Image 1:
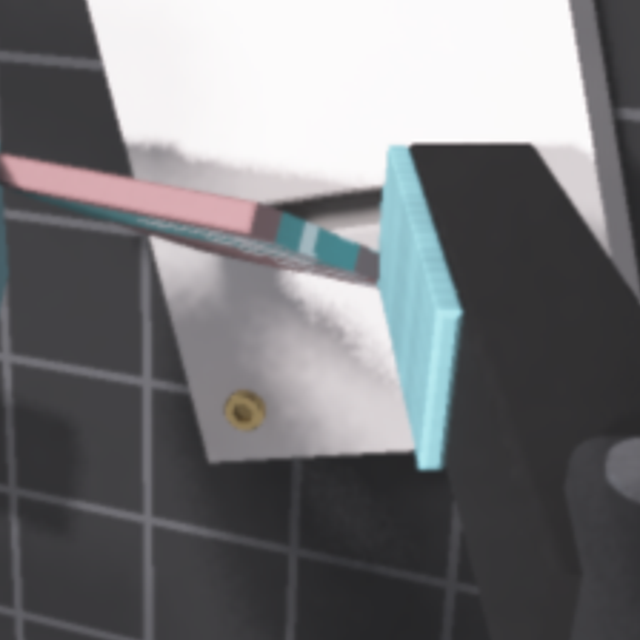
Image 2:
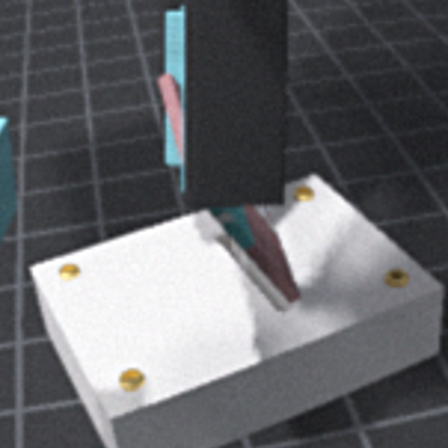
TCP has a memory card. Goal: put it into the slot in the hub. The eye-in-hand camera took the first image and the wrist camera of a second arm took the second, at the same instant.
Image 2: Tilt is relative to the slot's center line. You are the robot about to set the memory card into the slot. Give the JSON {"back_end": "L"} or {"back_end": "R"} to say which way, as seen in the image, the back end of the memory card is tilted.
{"back_end": "L"}

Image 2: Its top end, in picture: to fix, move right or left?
right

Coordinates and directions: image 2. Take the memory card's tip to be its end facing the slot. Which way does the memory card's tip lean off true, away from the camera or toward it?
Away

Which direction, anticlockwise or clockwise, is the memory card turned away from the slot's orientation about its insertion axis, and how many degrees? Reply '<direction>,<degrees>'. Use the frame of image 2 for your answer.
clockwise,16.8

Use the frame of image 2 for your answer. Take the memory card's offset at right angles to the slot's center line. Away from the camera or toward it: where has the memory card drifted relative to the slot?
Toward it

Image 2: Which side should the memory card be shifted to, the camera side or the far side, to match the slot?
The far side, 1.7 mm.

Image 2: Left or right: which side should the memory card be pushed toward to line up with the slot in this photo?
left

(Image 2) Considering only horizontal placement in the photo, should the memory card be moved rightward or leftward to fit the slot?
It should be moved leftward.

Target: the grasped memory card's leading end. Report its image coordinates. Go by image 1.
(315, 264)

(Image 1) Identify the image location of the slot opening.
(361, 210)

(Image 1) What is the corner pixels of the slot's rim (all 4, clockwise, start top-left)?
(228, 211), (498, 172), (505, 208), (236, 244)

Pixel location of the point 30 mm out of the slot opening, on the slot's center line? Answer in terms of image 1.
(248, 334)

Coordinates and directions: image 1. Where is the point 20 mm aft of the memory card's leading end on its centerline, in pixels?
(195, 221)

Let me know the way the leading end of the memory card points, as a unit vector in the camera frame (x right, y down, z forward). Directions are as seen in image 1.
[0.53, 0.14, 0.84]

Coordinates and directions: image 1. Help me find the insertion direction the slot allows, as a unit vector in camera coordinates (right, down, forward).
[0.37, -0.34, 0.86]

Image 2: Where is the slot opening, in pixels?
(253, 267)

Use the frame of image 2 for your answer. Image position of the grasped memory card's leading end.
(276, 245)

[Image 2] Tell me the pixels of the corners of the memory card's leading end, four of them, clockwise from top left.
(253, 197), (263, 191), (302, 298), (290, 304)

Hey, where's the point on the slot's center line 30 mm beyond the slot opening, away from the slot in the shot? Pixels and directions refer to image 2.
(241, 106)

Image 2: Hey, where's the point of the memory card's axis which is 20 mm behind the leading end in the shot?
(218, 175)

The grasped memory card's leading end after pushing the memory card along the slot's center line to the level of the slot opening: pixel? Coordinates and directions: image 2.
(277, 272)

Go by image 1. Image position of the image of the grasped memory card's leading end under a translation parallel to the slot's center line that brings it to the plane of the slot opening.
(333, 244)

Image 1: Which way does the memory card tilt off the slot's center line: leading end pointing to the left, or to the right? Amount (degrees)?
12.8 degrees right

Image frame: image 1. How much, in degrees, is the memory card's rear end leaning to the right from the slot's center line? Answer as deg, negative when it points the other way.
-12.8
